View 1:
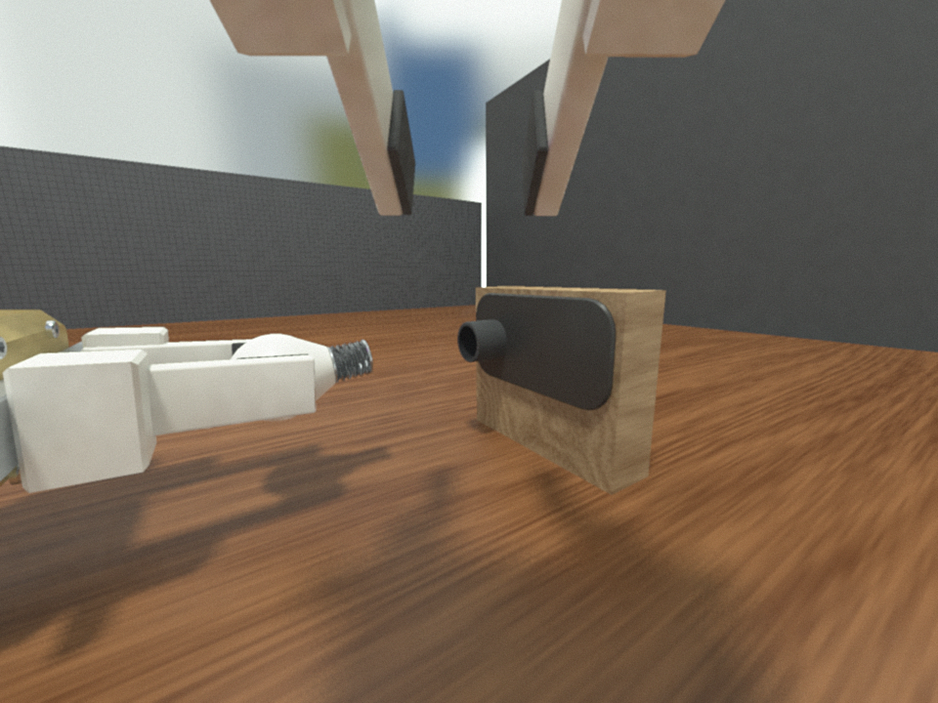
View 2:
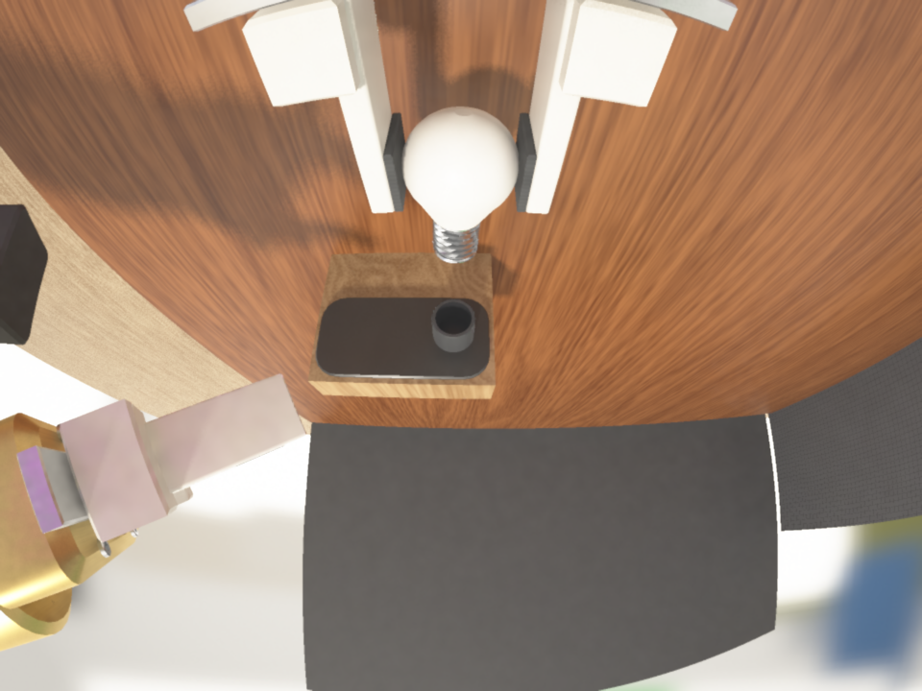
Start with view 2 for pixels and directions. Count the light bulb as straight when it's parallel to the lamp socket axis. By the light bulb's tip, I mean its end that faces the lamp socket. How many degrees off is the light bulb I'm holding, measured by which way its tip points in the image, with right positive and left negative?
-2.1°

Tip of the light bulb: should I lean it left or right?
Right.

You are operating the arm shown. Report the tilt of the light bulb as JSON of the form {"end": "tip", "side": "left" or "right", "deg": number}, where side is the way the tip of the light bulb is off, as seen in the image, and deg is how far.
{"end": "tip", "side": "left", "deg": 2.1}

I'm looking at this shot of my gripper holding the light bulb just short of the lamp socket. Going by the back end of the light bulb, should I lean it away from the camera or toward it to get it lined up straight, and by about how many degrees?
Toward the camera, 6.1°

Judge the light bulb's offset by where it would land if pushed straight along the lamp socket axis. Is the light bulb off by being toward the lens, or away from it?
Away from the lens, 0.8 mm.

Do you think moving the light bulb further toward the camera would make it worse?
No
